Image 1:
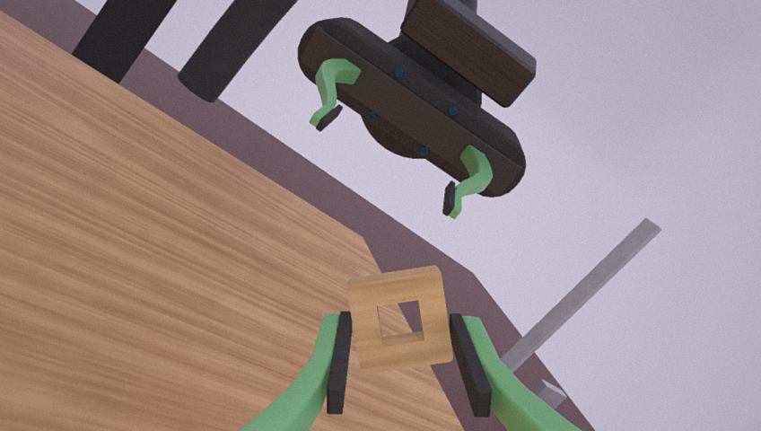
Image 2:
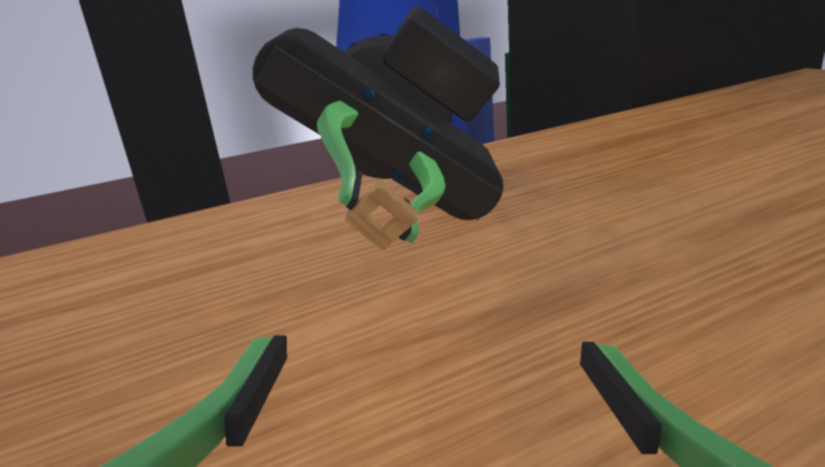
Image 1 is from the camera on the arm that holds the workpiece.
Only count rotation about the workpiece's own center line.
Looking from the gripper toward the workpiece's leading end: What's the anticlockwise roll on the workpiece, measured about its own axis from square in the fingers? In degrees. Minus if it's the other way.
10

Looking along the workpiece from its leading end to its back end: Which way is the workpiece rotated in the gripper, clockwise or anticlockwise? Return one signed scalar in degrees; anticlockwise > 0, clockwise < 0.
-10

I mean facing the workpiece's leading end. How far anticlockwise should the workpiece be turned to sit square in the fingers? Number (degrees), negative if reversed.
10

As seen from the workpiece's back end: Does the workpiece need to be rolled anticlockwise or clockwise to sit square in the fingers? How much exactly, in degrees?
10 degrees clockwise
